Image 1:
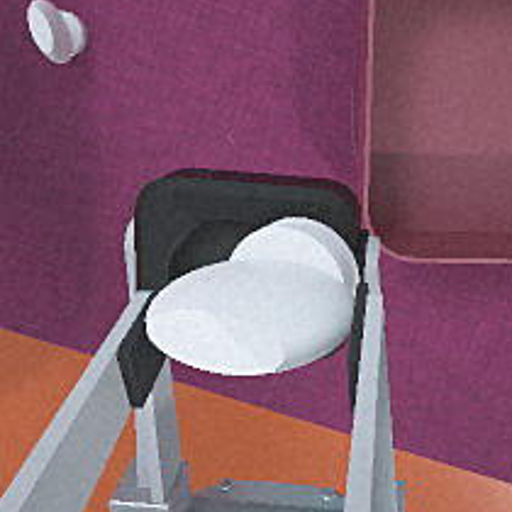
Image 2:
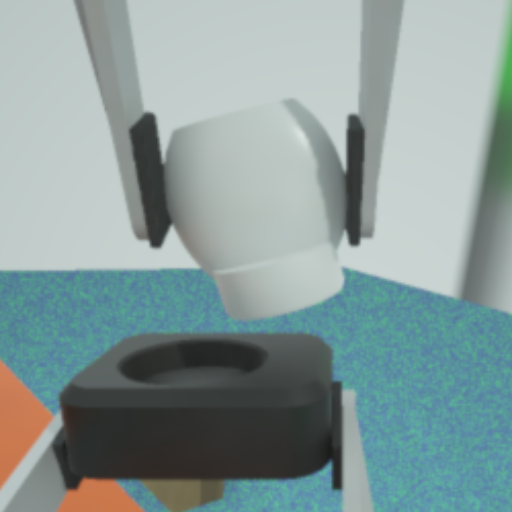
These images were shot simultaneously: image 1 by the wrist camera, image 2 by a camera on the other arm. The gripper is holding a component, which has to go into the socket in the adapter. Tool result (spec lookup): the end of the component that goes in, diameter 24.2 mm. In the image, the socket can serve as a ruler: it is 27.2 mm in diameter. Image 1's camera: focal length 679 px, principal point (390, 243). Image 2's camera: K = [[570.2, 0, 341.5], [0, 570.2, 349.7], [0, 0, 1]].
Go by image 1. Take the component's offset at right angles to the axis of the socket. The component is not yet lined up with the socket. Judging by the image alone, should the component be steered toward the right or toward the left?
Toward the left
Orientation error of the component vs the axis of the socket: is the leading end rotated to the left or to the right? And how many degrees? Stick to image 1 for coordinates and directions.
14 degrees right
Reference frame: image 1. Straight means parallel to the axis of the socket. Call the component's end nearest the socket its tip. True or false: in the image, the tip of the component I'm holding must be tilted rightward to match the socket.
False
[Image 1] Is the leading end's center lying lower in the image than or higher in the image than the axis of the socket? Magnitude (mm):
4.7 mm higher
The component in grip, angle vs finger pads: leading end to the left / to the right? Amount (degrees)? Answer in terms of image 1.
14 degrees right
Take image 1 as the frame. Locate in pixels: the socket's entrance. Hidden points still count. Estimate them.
(229, 281)
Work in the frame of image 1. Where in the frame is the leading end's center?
(303, 275)
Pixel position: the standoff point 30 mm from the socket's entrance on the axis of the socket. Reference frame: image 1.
(184, 333)
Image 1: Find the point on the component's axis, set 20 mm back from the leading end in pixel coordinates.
(258, 309)
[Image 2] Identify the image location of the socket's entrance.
(194, 359)
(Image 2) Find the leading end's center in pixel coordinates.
(286, 299)
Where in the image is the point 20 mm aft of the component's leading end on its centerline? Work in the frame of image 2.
(257, 198)
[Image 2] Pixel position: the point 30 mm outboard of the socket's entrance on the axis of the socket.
(181, 199)
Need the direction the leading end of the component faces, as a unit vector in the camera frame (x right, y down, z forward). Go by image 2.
[0.24, 0.92, 0.32]
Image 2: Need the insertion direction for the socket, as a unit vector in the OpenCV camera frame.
[0.00, 0.95, 0.30]
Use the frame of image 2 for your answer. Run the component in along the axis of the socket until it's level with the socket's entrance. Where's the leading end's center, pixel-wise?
(287, 349)
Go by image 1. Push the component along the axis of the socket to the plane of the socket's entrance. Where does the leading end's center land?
(311, 261)
